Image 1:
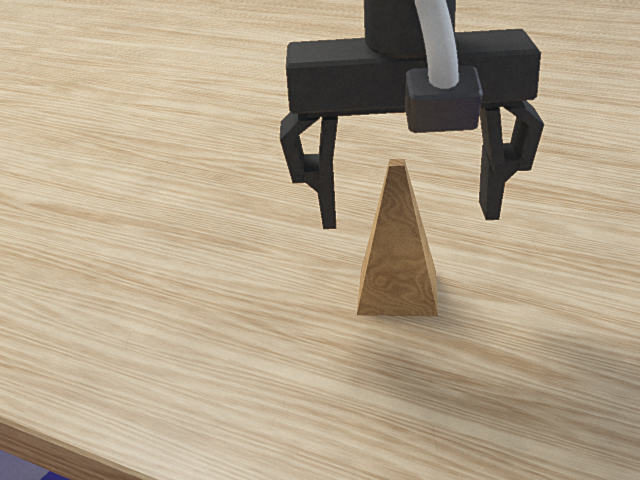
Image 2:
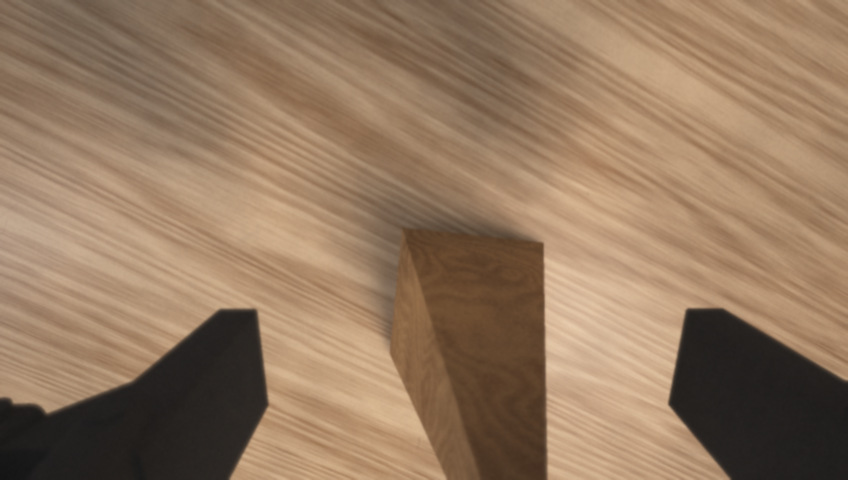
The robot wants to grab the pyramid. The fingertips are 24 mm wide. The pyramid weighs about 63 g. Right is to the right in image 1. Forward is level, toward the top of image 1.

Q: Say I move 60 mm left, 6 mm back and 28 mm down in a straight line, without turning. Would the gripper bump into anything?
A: Yes.
